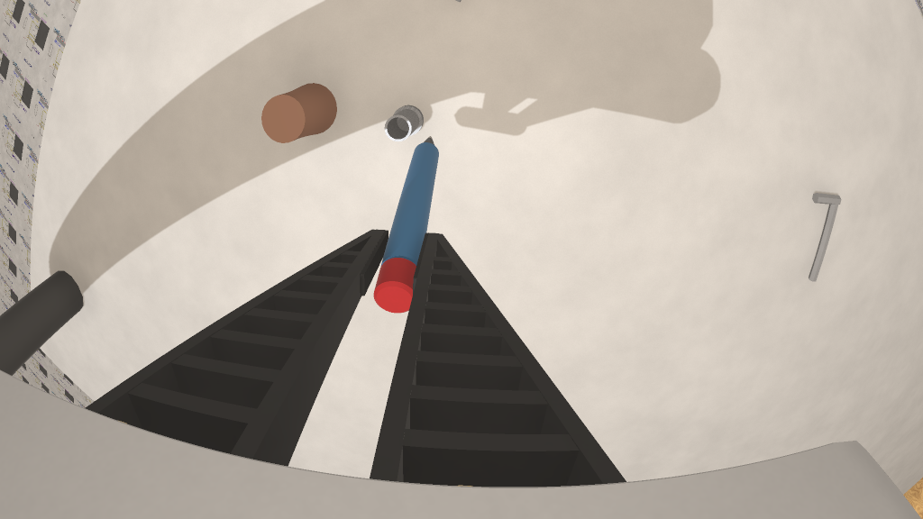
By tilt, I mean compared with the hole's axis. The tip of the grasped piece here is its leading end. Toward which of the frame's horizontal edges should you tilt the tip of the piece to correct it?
Toward the bottom edge

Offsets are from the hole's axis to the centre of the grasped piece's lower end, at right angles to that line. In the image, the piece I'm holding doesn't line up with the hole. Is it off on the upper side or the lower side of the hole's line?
lower

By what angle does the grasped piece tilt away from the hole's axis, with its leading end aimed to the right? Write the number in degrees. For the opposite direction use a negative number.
-2

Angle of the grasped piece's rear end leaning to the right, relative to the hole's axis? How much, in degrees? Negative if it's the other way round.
+2

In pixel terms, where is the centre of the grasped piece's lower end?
[430, 137]

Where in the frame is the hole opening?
[397, 128]

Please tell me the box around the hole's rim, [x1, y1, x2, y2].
[386, 117, 409, 139]

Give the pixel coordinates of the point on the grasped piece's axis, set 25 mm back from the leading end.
[426, 155]

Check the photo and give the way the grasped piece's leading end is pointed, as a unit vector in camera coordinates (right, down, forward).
[0.03, -0.62, 0.79]

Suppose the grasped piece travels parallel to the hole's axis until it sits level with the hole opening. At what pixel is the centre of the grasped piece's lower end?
[432, 134]

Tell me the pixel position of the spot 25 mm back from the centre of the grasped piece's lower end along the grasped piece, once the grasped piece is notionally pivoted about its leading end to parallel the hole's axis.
[423, 146]

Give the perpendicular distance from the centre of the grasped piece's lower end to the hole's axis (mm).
19.6
